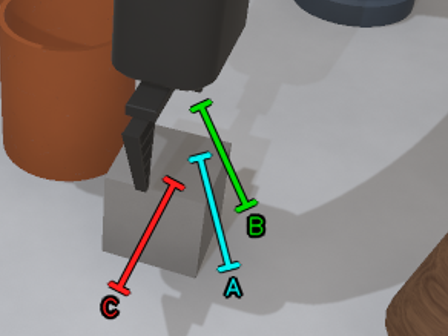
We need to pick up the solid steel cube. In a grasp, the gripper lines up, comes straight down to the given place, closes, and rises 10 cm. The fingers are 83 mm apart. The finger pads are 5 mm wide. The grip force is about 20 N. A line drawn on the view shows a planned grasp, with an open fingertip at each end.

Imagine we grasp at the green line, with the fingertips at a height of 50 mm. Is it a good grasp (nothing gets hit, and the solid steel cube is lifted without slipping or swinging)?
No
